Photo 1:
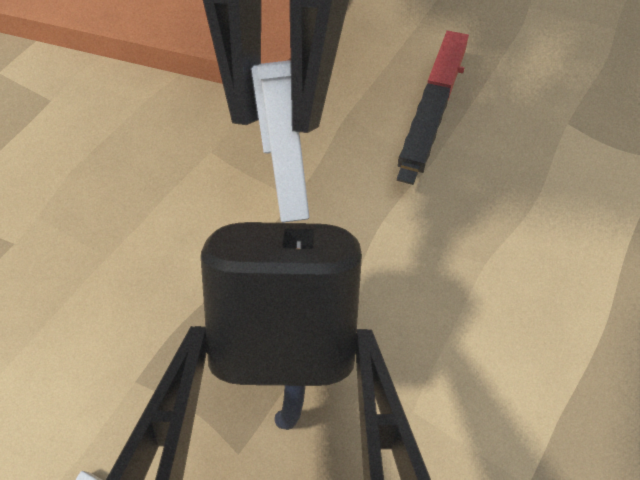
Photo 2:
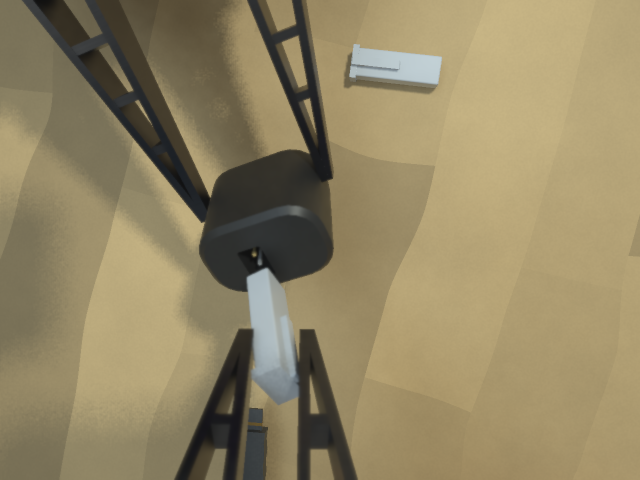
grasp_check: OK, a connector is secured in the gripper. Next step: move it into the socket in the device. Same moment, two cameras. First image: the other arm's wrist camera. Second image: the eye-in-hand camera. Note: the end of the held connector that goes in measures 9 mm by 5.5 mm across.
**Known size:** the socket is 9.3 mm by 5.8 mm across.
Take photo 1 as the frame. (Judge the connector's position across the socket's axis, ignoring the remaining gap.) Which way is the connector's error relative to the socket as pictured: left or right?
Left
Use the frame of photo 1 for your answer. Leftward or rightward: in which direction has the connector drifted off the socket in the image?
Leftward
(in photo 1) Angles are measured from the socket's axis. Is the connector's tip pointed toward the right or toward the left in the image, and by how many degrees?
Toward the right, 8°
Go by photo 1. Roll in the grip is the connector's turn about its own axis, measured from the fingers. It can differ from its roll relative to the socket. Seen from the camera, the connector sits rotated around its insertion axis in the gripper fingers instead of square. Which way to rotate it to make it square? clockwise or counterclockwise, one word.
clockwise
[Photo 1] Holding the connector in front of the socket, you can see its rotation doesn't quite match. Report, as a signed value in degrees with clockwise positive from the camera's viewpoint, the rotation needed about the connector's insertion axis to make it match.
+4 degrees
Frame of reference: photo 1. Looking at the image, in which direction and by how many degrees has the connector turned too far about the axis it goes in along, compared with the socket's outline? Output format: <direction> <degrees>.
counterclockwise 4
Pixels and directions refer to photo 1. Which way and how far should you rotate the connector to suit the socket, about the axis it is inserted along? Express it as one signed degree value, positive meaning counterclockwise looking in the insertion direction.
-4°
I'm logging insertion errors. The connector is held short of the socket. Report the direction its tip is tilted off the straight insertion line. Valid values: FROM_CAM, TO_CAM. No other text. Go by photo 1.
TO_CAM
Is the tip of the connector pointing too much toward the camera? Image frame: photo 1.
Yes
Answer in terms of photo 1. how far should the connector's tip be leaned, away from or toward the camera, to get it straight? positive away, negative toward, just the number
+3°
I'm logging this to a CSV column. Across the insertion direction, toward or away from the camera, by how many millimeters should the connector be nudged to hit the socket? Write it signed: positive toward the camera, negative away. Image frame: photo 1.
3.7
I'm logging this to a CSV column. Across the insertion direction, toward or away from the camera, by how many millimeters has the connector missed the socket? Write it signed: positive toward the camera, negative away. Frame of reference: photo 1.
-3.7
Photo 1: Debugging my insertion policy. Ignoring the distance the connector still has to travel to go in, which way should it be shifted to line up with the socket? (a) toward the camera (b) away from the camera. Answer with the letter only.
a
